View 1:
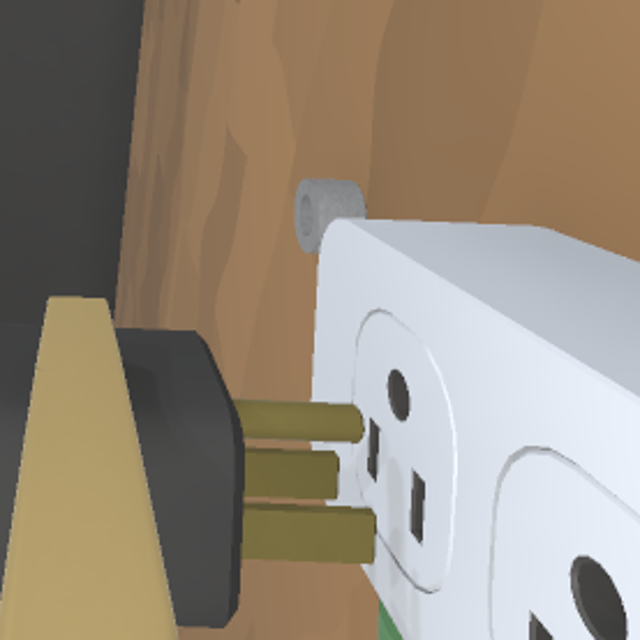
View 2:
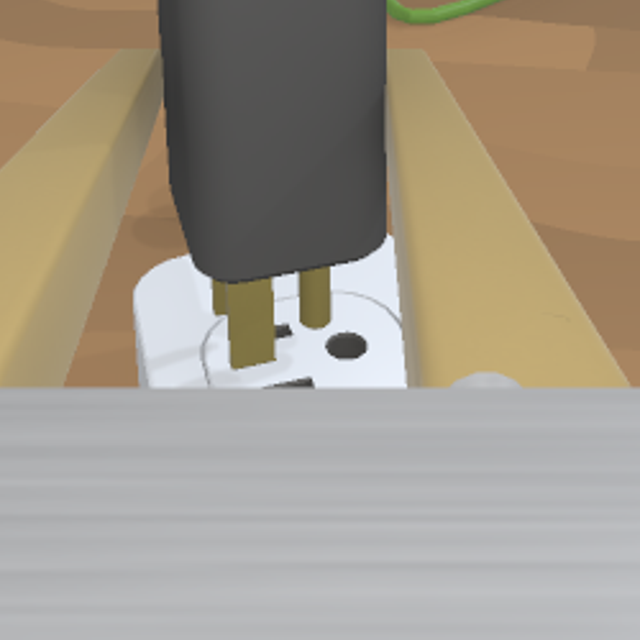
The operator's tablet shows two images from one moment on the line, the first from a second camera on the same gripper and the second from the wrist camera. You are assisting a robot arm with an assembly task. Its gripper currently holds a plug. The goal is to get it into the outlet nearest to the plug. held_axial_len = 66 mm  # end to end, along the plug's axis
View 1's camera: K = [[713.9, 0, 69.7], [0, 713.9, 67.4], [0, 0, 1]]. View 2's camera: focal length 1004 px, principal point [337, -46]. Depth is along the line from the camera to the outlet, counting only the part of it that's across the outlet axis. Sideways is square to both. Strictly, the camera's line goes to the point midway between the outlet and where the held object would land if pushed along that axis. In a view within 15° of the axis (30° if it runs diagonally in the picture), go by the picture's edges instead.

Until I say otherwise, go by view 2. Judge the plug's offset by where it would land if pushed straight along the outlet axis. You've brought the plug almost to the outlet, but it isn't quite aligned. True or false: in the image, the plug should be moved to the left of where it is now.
False
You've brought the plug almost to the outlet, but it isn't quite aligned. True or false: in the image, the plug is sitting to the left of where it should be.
True
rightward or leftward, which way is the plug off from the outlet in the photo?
leftward
